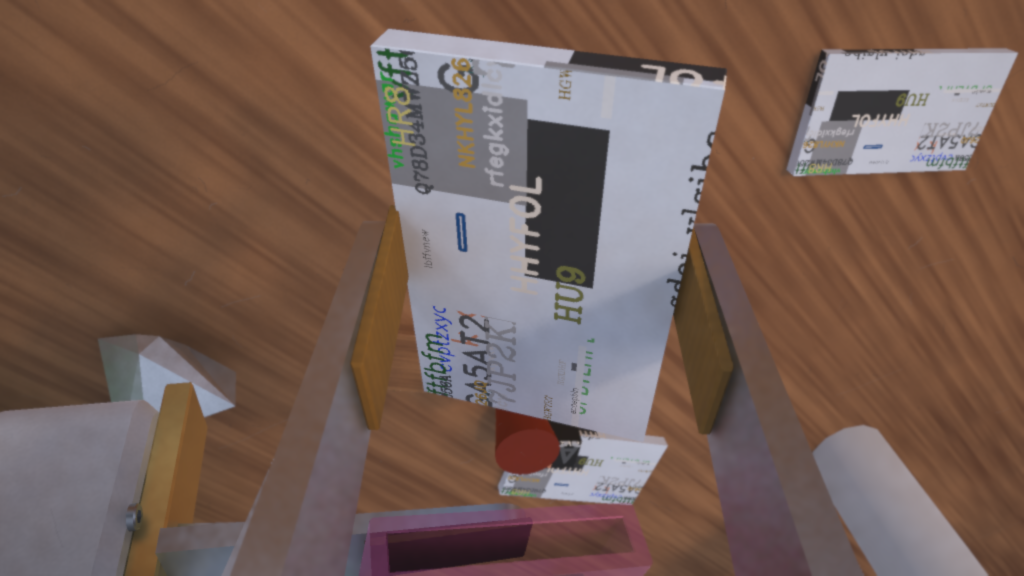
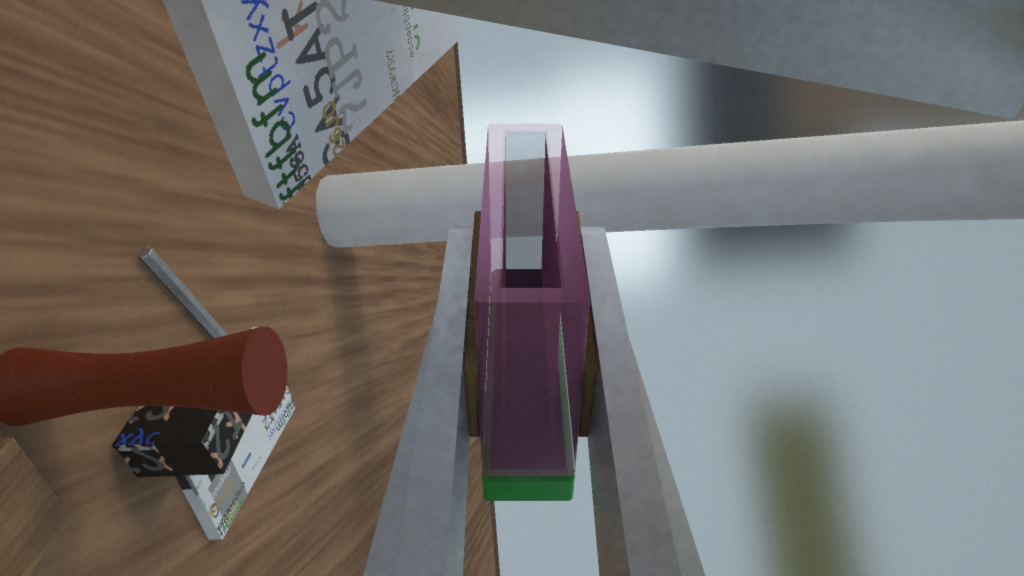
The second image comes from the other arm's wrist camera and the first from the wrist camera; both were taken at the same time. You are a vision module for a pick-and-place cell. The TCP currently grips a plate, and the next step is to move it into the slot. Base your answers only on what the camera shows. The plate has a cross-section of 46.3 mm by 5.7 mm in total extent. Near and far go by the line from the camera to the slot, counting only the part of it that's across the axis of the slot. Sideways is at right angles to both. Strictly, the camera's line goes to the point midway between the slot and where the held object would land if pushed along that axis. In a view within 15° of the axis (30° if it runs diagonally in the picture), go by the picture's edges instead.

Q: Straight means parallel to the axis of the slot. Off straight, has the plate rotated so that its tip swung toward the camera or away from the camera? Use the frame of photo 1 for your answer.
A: Away from the camera
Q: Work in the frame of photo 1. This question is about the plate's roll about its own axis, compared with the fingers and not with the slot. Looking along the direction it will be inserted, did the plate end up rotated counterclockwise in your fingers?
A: No
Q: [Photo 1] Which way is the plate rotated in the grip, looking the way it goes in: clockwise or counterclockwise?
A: clockwise
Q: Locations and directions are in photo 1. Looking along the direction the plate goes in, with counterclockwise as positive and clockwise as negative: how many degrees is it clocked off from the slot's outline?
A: -27°
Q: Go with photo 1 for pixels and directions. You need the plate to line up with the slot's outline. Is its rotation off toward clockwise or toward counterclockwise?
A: It's off toward clockwise.
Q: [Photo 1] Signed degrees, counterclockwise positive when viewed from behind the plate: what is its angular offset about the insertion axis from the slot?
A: -27
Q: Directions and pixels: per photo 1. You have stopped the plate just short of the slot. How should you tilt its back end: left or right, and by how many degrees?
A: Right, 12°
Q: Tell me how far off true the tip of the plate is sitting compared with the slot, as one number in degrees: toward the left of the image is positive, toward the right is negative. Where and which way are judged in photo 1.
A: -12°
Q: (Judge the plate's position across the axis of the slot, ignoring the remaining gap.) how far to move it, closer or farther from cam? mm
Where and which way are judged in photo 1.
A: closer, 23.3 mm
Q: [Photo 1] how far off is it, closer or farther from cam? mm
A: farther, 23.3 mm
